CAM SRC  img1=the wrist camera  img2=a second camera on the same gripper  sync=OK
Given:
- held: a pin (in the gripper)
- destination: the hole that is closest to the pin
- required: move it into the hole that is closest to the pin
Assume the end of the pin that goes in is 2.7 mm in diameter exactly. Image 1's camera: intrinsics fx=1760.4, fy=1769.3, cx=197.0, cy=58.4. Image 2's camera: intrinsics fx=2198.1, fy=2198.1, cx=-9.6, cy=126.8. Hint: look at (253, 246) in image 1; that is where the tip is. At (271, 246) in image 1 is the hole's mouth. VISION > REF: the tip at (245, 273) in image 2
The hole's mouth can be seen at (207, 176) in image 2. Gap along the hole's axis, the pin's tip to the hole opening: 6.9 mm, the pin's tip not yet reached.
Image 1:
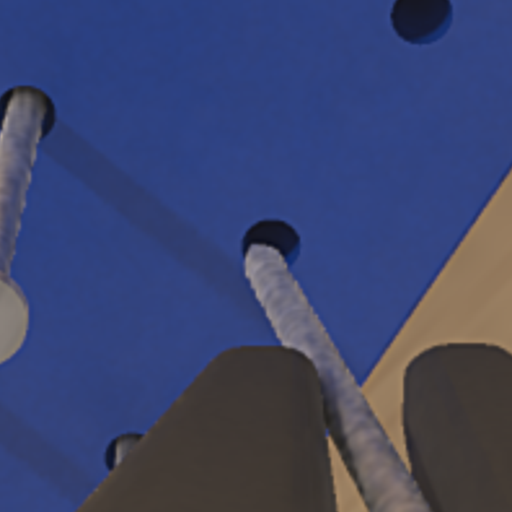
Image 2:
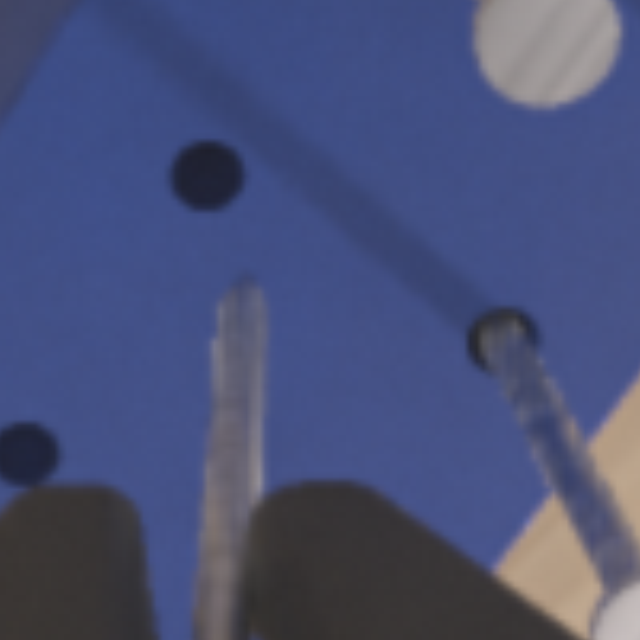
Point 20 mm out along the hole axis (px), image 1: (284, 379)
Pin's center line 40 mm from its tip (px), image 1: (394, 501)
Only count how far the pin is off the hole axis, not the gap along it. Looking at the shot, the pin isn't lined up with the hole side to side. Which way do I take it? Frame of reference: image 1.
Right
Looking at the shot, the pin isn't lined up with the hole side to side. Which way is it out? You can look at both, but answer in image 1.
Left
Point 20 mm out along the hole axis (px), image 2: (246, 316)
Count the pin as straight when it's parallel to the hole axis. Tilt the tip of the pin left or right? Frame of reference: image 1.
Right
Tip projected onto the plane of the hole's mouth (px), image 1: (250, 206)
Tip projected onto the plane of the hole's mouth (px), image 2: (232, 227)
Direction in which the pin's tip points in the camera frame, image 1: [-0.14, -0.21, 0.97]
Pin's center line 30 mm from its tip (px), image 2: (224, 613)
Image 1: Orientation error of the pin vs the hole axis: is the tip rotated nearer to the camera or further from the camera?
Further
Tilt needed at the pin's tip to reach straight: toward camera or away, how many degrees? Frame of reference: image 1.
Toward, 6.3°
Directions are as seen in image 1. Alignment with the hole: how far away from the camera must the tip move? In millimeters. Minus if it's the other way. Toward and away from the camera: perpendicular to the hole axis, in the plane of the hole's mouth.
3
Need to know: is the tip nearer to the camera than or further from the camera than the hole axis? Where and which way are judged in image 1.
Nearer
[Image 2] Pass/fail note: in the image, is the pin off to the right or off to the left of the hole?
Off to the right
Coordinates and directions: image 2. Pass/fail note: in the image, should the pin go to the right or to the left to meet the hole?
To the left
